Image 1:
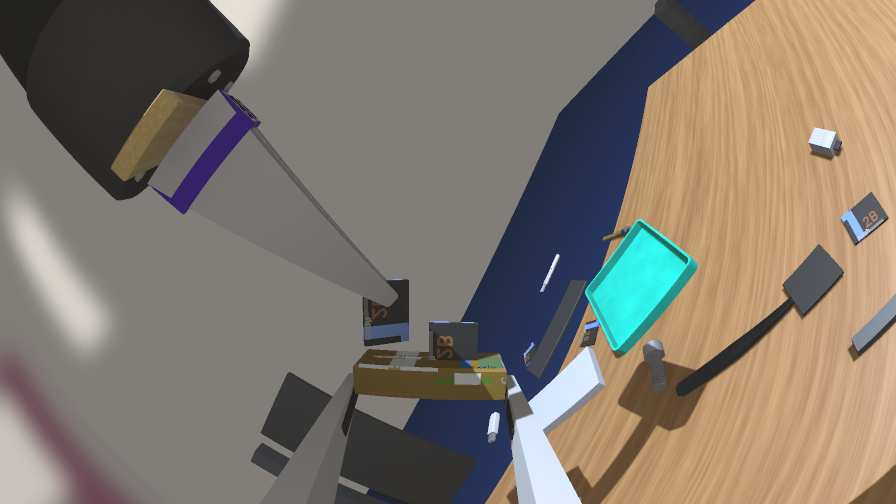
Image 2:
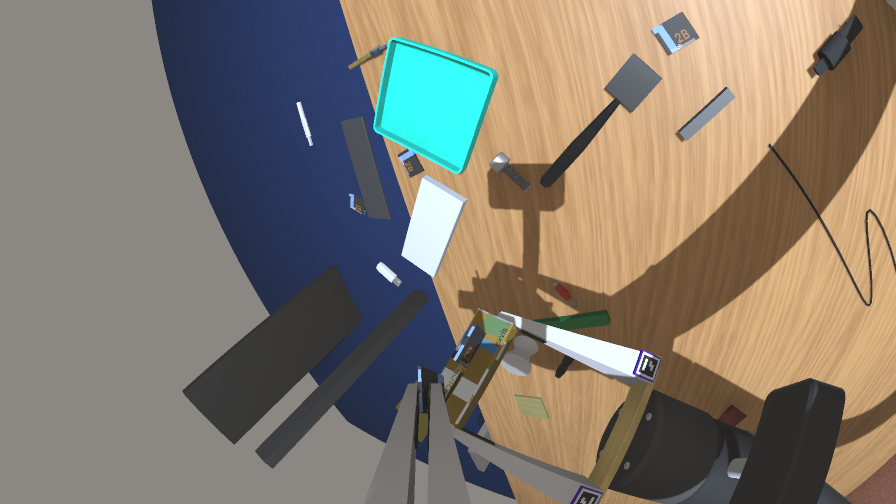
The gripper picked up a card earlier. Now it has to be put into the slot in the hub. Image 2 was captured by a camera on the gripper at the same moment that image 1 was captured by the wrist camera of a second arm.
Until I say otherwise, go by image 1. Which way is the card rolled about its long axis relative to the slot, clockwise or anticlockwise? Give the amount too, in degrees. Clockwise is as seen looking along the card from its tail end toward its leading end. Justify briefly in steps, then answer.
Across its leading end, its midline runs from (364, 346) to (408, 340)
Matched to the slot, that would run from (364, 341) to (410, 344)
So it's rolled about 36° anticlockwise
Final answer: 36° anticlockwise
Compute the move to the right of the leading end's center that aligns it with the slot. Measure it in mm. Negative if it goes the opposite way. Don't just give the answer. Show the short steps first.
Leading end at (387, 343), slot at (396, 357)
Gap along the axis ≈ 7.3 mm
Pushed straight in, it lands at (387, 356)
Its miss has a component of 9.3 px to the left
Scale that way ≈ 1.97 px/mm
Offset = 9.3 / 1.97 = 4.7 mm
Final answer: 4.7
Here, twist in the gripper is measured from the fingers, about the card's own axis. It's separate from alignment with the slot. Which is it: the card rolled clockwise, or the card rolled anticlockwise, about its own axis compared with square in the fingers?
anticlockwise
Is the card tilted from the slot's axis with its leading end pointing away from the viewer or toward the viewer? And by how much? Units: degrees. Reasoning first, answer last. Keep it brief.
If it were straight, the card would be seen about 73° from end-on
It's seen about 73° from end-on
Its tail end leans 73 - 73 = 0°
Final answer: 0°
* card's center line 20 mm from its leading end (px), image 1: (386, 304)
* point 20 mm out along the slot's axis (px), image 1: (395, 319)
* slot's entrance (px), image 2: (451, 390)
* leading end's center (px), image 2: (443, 395)
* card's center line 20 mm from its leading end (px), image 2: (429, 391)
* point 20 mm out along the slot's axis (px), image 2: (438, 385)
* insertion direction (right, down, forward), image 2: [0.34, 0.49, 0.80]
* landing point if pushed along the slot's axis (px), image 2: (447, 397)
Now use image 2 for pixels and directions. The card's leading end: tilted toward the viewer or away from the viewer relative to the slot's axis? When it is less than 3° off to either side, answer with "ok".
ok
